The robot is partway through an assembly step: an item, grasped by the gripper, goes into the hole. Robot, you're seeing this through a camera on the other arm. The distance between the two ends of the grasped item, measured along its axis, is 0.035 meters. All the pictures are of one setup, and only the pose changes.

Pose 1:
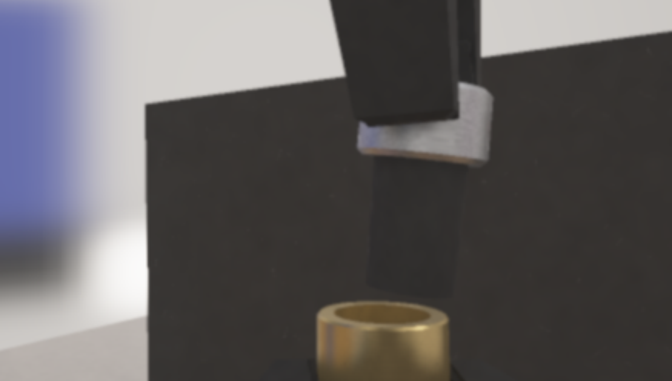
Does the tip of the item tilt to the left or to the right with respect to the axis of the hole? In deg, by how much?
6 deg left
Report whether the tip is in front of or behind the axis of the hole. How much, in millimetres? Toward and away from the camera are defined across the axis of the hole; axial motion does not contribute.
2 mm in front
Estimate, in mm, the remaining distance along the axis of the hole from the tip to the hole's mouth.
5 mm

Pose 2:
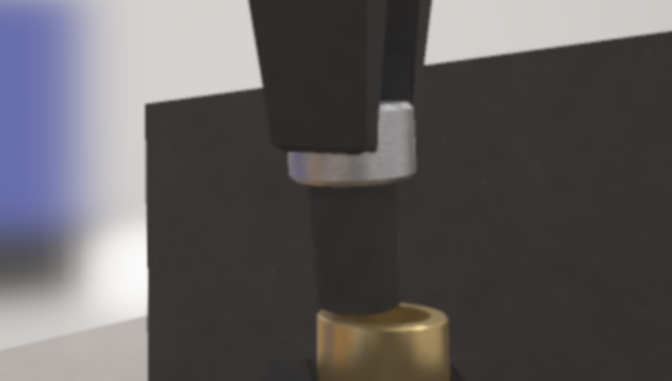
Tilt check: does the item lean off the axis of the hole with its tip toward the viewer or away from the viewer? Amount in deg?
8 deg away
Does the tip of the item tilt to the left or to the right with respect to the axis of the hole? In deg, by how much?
2 deg right
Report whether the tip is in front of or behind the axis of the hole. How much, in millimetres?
2 mm behind
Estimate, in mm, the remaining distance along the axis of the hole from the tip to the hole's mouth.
2 mm

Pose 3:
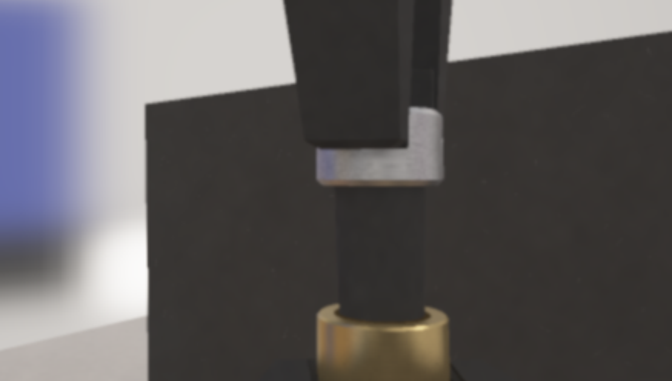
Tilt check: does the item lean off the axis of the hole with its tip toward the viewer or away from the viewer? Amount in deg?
0 deg
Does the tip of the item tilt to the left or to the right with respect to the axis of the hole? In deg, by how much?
0 deg
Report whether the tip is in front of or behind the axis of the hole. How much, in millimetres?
0 mm
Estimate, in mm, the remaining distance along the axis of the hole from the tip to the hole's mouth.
0 mm

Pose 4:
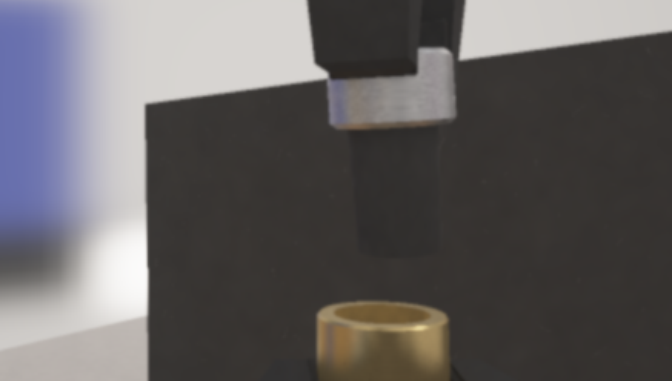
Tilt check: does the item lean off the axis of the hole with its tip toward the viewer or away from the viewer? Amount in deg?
6 deg away
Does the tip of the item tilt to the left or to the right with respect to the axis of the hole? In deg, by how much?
2 deg right
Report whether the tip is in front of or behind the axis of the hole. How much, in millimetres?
3 mm behind
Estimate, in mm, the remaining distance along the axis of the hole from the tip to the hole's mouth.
11 mm

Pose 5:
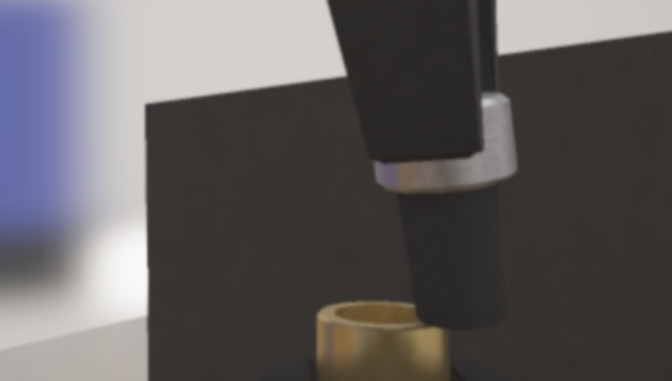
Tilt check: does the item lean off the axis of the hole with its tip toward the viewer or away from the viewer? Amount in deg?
10 deg away
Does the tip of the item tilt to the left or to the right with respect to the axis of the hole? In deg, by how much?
5 deg right
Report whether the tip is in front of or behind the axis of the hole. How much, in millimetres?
4 mm in front
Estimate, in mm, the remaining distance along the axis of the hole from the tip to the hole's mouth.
2 mm

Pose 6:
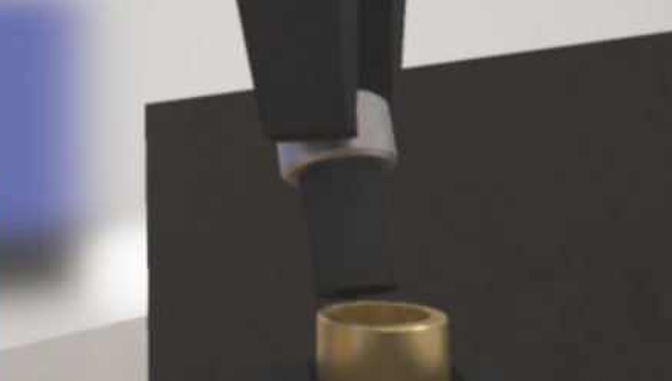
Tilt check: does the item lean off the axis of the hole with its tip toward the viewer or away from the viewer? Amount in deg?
17 deg toward
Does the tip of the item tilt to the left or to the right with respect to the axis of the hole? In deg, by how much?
8 deg right
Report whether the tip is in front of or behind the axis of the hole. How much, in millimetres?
1 mm behind
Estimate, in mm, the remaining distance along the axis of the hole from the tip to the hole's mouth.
3 mm

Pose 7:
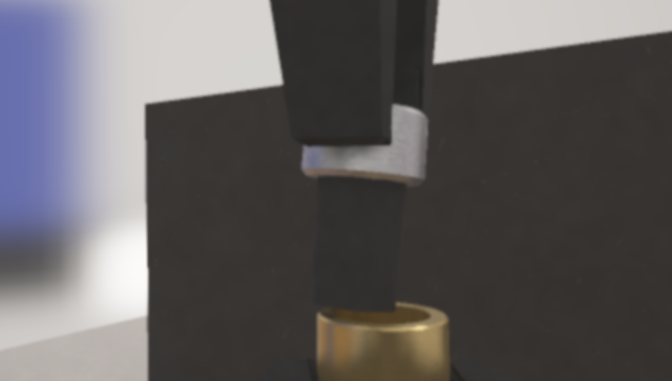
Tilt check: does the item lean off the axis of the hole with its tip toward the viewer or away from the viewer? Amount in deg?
4 deg toward
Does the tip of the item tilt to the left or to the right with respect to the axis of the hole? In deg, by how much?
5 deg left
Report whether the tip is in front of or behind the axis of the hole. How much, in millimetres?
1 mm behind
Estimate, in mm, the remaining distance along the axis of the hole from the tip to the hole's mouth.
1 mm
